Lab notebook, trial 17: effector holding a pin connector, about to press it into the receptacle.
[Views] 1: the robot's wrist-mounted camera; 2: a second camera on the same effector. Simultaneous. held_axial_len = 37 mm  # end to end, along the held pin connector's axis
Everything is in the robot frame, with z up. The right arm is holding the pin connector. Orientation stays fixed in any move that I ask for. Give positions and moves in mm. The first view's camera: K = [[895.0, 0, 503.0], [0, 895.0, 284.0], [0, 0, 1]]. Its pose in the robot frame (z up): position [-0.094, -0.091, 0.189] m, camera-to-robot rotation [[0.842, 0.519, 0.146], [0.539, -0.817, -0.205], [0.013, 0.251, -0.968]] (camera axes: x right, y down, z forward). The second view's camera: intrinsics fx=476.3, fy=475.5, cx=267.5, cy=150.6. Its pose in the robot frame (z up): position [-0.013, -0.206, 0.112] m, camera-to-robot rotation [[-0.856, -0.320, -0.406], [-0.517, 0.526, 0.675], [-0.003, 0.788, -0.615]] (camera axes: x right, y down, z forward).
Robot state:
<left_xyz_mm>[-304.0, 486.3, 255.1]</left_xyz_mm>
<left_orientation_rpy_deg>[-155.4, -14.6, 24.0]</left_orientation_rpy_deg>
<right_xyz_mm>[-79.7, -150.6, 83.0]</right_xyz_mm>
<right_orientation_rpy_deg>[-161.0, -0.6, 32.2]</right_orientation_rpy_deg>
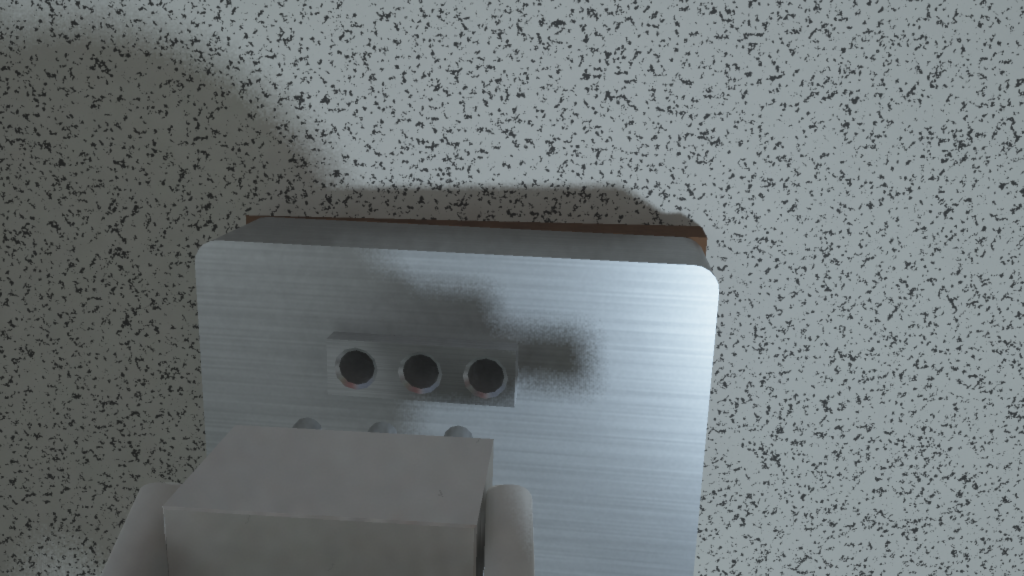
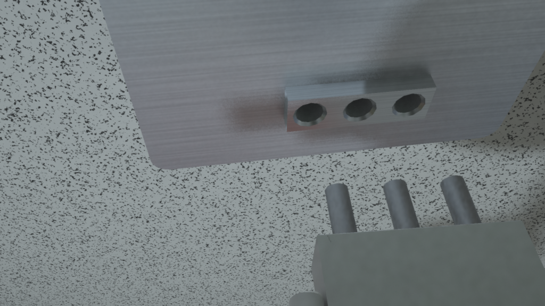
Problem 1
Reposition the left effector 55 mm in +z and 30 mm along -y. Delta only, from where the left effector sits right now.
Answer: [0.0, -30.0, 55.0]
